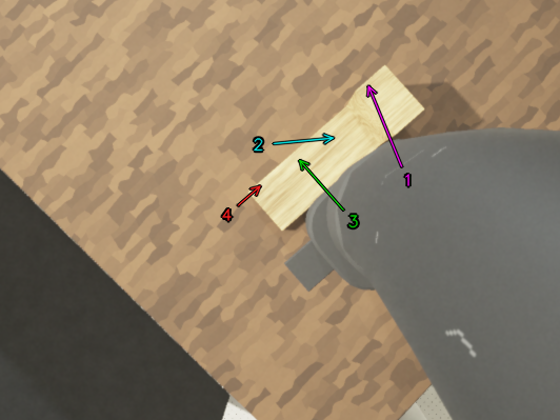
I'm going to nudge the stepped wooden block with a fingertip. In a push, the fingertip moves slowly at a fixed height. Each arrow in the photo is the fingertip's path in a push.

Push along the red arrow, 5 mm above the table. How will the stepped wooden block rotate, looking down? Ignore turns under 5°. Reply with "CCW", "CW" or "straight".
straight
